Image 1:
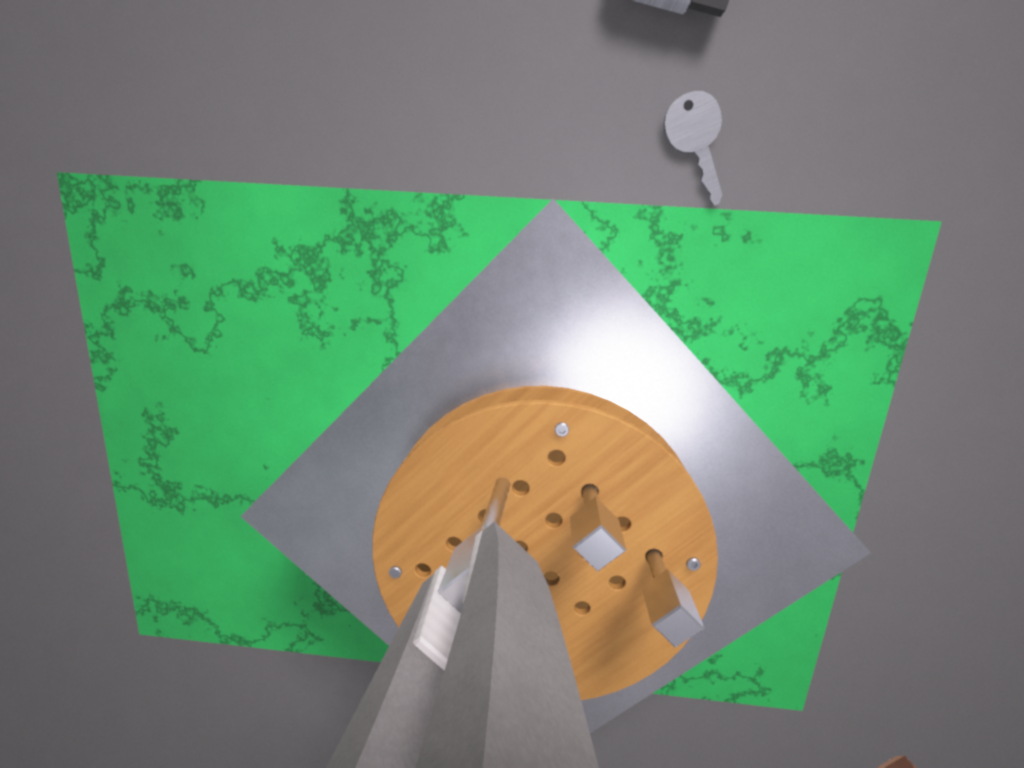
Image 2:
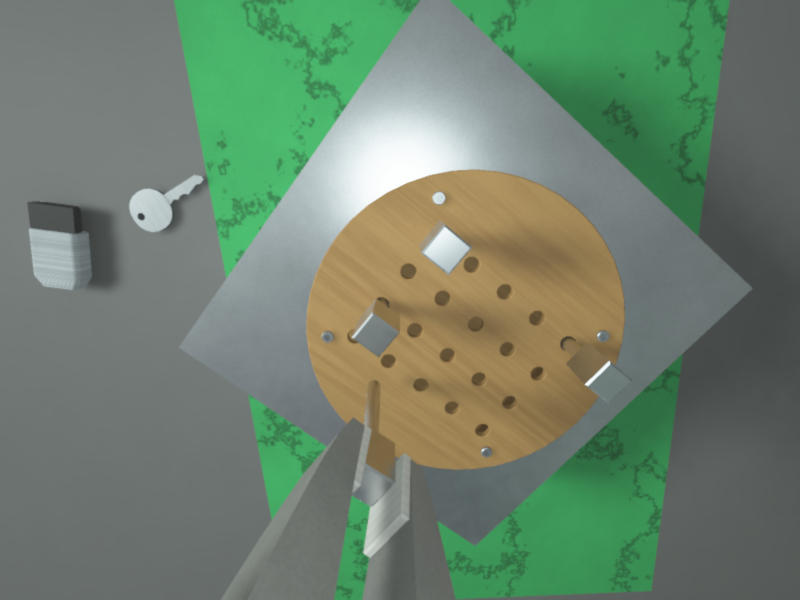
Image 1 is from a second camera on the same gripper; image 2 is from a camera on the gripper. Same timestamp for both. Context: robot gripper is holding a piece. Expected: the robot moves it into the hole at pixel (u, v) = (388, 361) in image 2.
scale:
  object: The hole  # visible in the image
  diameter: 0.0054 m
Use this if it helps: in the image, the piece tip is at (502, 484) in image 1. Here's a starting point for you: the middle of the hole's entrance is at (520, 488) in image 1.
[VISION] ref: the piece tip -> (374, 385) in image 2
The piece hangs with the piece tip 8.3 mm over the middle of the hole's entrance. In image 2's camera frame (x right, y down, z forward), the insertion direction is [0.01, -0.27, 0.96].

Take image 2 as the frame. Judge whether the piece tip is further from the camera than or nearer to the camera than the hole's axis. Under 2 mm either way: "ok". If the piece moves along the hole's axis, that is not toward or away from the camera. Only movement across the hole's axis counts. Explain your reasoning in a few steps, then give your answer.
Image 2: leading end at (374, 385), hole at (388, 361)
Image 1: leading end at (502, 484), hole at (520, 488)
Let g be the gap along the axis, d the offset away from image 2's camera, and s the offset to the right in image 2
s ≈ -4.1 mm
In image 2 it looks 8.7 mm out along the axis: 0.42 g + 0.91 d + 0.03 s = 8.7
In image 1 it looks -0.5 mm out along the axis: 0.46 g - 0.12 d + 0.88 s = -0.5
Solving: g = 8.3 mm, d = 5.9 mm
Answer: Further
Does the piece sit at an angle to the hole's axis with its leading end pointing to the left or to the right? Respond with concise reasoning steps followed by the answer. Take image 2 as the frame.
Leading end at (374, 385)
30 mm back along its center line: (370, 442)
If it were straight, that would be at (366, 437)
The difference has a component of 4.8 px to the right
At about 3.64 px/mm, that's 4.8 / 3.64 = 1.3 mm
Its back end leans asin(1.3 / 30) = 2° that way, so its leading end points to the left
Answer: Left
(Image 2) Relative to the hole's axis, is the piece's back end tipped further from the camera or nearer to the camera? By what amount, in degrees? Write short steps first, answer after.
Leading end at (374, 385)
30 mm back along its center line: (370, 442)
If it were straight, that would be at (366, 437)
The difference has a component of 4.0 px further from the camera
At about 3.15 px/mm, that's 4.0 / 3.15 = 1.3 mm
Its back end leans asin(1.3 / 30) = 2° that way, so its leading end points nearer to the camera
Answer: 2° further
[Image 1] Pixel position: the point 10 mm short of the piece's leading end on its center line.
(497, 502)
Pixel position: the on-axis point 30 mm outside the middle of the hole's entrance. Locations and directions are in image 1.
(513, 544)
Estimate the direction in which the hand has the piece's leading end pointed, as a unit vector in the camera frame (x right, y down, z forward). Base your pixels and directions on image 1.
[0.13, -0.29, 0.95]
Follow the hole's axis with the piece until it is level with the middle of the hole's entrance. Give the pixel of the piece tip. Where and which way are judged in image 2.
(375, 375)
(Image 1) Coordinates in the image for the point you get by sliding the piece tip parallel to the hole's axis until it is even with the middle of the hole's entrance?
(505, 471)
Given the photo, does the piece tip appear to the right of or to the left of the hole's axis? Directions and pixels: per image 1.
Left
